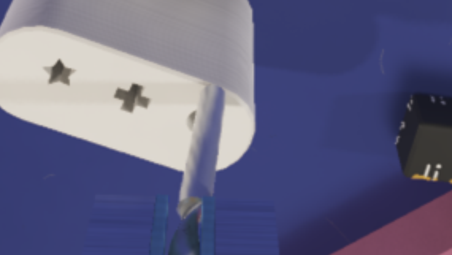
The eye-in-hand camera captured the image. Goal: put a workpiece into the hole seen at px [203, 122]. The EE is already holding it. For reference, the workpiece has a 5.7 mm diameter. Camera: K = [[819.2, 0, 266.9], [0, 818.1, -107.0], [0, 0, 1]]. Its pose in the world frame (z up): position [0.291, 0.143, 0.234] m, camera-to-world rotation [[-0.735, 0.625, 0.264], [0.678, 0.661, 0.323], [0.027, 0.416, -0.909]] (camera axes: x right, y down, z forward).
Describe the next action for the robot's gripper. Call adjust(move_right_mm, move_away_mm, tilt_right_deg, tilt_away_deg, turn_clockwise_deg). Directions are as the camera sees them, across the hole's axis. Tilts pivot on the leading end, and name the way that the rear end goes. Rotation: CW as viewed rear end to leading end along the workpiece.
adjust(-1.8, 7.7, 4, 4, 0)
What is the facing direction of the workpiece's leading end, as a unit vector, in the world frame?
[0.00, 0.10, -1.00]
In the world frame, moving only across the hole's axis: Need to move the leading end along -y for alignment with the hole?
No
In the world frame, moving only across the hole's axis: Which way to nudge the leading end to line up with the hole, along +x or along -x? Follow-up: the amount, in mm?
+x, 6.9 mm
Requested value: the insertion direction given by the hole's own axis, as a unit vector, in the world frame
[0.00, 0.00, -1.00]
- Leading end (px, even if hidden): (213, 95)
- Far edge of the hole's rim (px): (202, 135)
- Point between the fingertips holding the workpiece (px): (184, 219)
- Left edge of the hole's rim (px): (186, 121)
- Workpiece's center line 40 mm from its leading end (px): (189, 236)
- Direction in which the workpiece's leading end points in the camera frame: [0.04, -0.35, 0.94]
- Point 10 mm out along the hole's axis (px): (201, 155)
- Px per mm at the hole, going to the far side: 3.7
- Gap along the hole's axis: 0.4 mm
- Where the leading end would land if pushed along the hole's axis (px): (213, 93)
